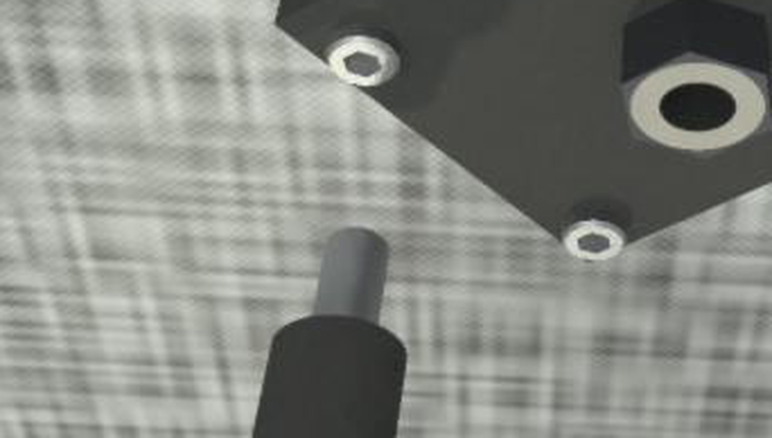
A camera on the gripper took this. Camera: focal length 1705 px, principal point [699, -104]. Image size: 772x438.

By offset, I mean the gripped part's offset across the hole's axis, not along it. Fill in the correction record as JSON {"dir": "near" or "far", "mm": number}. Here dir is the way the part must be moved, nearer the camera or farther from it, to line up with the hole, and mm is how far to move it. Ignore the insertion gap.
{"dir": "near", "mm": 19.2}

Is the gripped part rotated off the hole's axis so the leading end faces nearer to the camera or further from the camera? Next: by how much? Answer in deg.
0 degrees

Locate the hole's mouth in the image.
[697, 107]

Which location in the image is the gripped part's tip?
[359, 240]

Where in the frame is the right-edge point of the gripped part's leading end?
[381, 241]

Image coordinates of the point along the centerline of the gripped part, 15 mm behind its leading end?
[331, 396]

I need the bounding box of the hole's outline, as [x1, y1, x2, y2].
[659, 81, 736, 131]

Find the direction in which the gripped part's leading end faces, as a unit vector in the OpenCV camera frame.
[0.00, -0.69, 0.73]

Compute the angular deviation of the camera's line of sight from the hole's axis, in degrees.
50 degrees

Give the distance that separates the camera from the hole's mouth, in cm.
13.8 cm

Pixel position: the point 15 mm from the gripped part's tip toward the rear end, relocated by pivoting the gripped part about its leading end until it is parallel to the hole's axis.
[331, 396]

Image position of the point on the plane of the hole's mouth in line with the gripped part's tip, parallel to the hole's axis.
[362, 222]

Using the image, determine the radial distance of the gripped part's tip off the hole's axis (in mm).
33.1 mm
